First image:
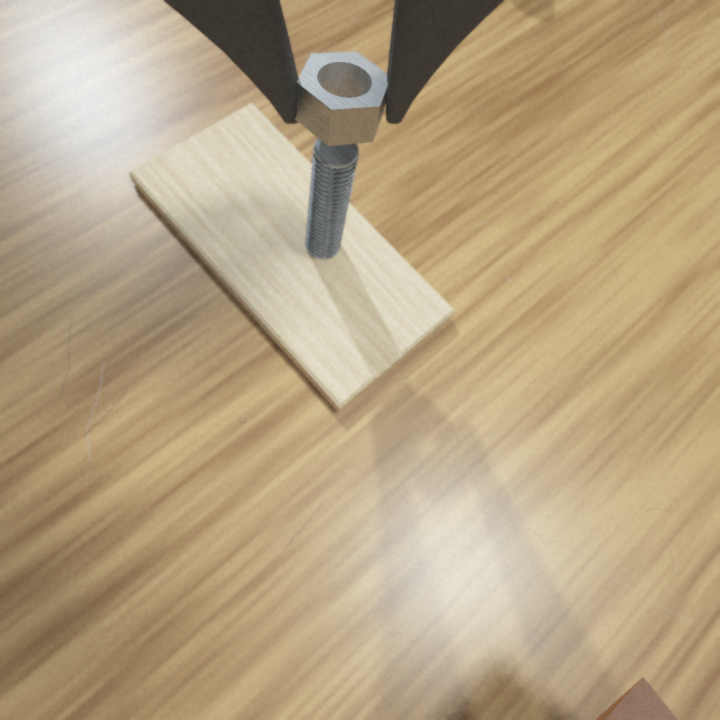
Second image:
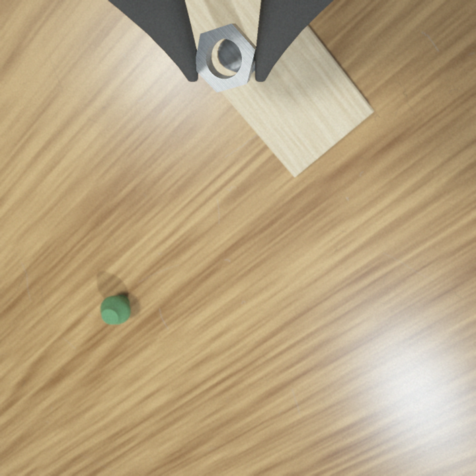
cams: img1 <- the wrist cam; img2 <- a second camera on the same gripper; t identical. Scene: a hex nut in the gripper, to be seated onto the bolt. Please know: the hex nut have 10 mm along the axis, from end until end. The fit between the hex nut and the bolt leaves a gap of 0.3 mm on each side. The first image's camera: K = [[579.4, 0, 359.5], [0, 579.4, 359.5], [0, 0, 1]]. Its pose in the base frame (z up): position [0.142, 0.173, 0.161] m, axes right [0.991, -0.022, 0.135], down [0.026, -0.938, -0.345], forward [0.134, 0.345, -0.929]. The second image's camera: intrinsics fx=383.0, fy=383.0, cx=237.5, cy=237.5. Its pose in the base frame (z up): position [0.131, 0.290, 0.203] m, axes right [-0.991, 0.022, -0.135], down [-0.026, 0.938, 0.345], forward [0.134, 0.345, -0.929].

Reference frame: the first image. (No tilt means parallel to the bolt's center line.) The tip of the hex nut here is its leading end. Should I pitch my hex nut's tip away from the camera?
Yes.
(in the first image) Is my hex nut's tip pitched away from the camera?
No.
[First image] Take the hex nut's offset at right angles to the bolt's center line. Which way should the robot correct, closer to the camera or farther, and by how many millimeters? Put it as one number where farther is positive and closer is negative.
-2 mm
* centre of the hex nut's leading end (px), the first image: (340, 117)
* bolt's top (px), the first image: (336, 148)
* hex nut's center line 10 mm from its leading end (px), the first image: (344, 80)
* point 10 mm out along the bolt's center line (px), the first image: (340, 119)
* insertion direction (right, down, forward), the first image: [-0.13, 0.34, 0.93]
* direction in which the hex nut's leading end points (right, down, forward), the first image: [-0.14, 0.48, 0.87]
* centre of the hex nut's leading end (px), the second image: (228, 57)
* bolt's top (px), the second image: (231, 53)
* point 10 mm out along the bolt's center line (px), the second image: (227, 50)
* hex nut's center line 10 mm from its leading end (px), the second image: (223, 59)
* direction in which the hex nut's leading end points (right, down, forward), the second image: [0.14, -0.48, 0.87]
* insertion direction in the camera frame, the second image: [0.13, -0.34, 0.93]
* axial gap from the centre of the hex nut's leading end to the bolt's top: 8 mm
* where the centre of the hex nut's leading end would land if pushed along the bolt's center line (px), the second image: (232, 59)
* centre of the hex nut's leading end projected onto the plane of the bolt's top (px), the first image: (336, 141)
